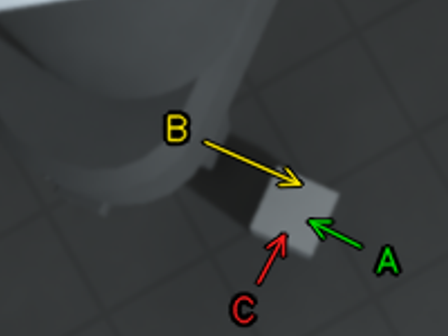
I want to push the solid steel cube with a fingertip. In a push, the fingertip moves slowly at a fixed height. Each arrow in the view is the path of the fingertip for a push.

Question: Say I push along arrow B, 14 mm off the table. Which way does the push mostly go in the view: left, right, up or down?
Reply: right

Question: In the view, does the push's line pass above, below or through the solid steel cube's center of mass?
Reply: Above it

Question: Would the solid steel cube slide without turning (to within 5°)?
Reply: No
